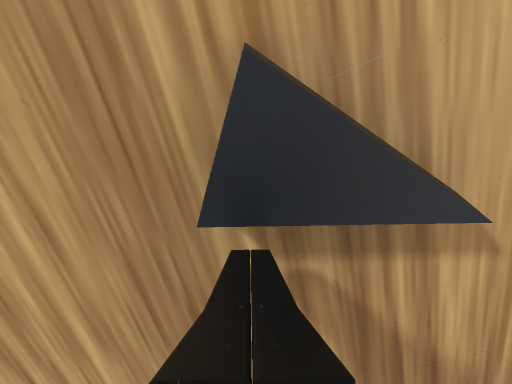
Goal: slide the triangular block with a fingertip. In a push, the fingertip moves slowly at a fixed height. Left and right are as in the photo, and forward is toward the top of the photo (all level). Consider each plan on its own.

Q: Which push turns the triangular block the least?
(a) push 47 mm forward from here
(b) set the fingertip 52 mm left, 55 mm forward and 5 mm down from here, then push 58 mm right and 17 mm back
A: (b)

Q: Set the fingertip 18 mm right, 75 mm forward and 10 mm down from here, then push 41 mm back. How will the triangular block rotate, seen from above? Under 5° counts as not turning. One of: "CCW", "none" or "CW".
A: CCW

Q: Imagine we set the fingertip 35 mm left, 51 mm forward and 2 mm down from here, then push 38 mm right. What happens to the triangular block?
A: It slides, and turns clockwise by about 15° (seen from above).

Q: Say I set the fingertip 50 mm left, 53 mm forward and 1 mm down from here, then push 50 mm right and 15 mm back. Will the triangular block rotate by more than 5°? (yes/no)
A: no

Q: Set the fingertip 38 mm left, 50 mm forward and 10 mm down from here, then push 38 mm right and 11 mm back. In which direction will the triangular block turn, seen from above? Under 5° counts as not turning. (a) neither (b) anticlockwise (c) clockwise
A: a

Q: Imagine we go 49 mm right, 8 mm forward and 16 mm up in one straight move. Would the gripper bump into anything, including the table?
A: No.
